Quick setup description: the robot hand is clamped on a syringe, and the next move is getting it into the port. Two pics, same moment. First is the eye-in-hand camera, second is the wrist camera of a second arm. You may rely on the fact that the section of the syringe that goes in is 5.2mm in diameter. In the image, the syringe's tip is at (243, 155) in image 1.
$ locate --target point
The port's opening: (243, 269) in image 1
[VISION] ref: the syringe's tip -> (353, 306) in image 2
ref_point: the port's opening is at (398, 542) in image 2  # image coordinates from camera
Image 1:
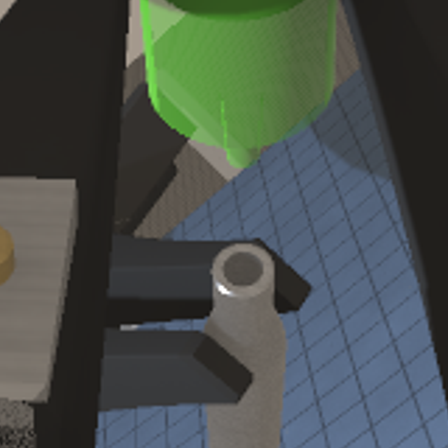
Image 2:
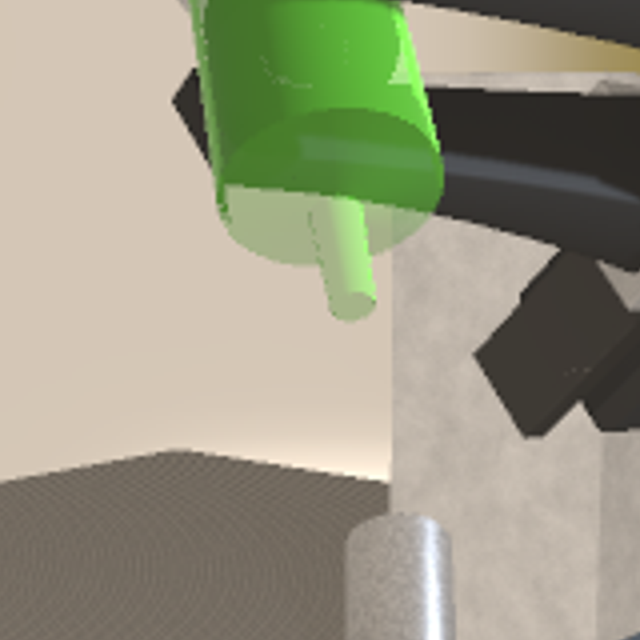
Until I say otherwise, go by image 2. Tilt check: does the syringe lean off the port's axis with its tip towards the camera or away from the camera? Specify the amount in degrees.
5 degrees away

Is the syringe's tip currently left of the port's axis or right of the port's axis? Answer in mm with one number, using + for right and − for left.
-3.3

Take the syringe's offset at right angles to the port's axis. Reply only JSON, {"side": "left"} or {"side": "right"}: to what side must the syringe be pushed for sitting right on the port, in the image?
{"side": "right"}

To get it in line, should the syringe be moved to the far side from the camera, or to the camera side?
To the far side from the camera, 2.0 mm.
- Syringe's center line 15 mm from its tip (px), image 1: (240, 75)
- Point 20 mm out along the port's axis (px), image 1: (242, 202)
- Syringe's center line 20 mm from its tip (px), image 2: (323, 150)
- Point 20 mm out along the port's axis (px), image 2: (392, 363)
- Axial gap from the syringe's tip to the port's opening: 25.2 mm
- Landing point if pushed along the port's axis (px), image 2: (357, 528)
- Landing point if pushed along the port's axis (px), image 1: (244, 245)

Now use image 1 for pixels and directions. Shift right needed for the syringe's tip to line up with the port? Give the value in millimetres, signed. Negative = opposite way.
-0.2

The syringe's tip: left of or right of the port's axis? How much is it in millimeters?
0.2 mm right
